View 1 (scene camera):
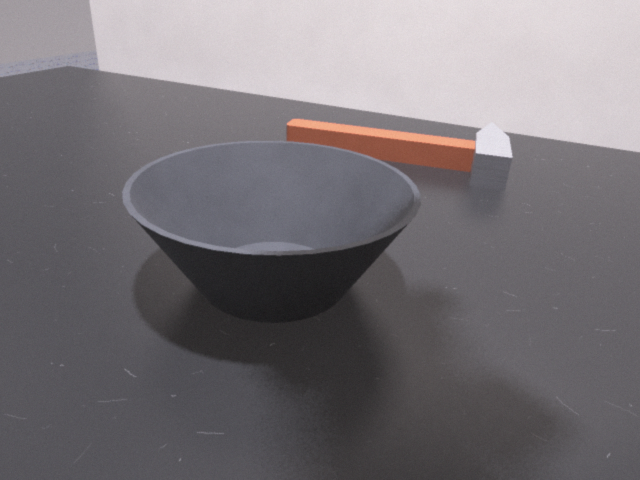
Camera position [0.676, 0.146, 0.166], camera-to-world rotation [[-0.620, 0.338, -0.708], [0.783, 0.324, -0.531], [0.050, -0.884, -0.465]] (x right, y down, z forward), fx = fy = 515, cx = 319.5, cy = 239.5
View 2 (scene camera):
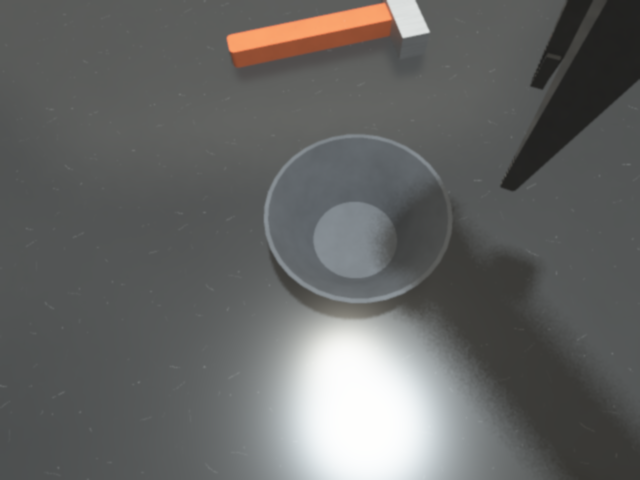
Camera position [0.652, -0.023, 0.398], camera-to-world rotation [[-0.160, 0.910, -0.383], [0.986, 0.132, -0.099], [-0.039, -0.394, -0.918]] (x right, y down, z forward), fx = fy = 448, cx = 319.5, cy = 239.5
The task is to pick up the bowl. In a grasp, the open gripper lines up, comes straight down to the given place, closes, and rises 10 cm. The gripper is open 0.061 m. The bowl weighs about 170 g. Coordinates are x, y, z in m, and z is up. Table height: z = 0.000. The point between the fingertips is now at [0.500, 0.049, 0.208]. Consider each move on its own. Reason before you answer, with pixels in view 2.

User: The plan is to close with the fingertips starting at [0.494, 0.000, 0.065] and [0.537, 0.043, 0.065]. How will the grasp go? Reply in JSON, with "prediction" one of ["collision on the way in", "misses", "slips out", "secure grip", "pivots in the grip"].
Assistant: Open fingertips: [394, 227] and [446, 285]
Their height above the table: 0.065 m
Way in: clear.
Between the pads: nothing. They close 0.004 m short of it.
Answer: {"prediction": "misses"}

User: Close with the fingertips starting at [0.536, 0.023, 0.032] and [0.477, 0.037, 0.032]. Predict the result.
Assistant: Open fingertips: [413, 292] and [434, 231]
Their height above the table: 0.032 m
Way in: a finger hits the bowl at [419, 283].
Answer: A finger hits the bowl on the way in.
